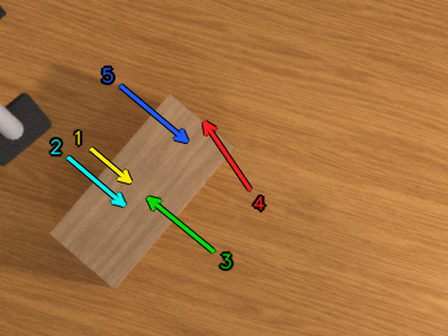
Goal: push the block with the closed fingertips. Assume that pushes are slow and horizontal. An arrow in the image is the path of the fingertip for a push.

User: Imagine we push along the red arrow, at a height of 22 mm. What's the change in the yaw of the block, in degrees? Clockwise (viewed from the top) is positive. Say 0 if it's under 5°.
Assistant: -27
